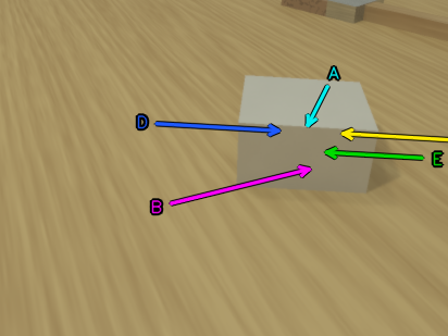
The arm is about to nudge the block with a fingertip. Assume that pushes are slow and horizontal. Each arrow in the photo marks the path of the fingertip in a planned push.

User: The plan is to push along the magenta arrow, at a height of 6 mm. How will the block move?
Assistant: It slides, and turns counterclockwise by about 5° (seen from above).
